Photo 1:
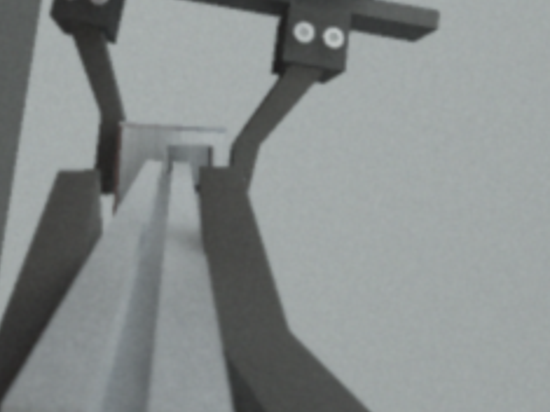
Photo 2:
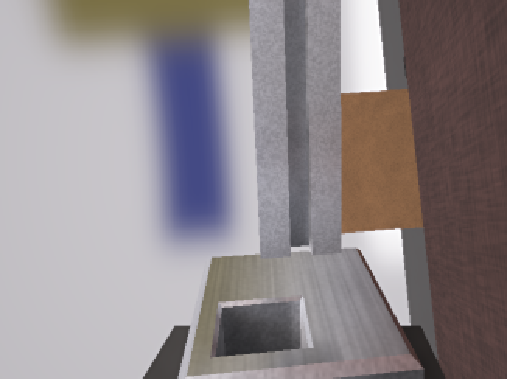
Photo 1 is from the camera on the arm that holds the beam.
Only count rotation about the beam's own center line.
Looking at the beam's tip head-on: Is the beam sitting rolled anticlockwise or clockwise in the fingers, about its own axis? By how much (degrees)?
Anticlockwise, 4°
